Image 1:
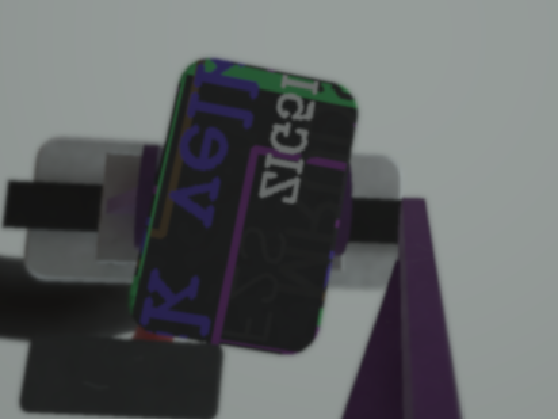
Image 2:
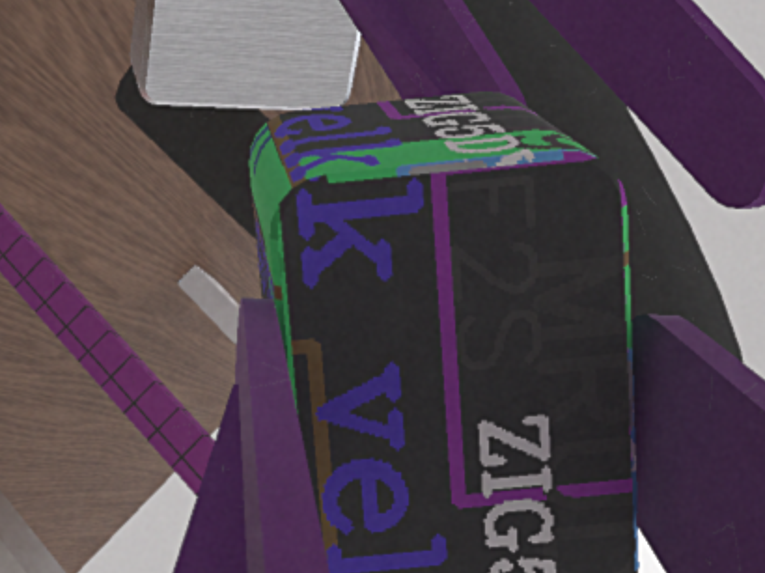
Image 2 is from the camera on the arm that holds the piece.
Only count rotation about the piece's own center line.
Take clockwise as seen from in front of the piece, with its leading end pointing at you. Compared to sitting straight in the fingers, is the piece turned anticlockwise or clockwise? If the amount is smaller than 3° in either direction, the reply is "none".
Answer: Clockwise

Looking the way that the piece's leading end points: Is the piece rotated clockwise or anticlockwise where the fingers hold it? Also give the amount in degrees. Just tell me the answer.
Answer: Anticlockwise, 7.7°

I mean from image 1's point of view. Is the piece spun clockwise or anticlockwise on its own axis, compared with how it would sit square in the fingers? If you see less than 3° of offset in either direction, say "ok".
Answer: Clockwise

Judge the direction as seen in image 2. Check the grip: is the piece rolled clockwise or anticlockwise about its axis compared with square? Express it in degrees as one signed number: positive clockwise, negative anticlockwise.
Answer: -7.7
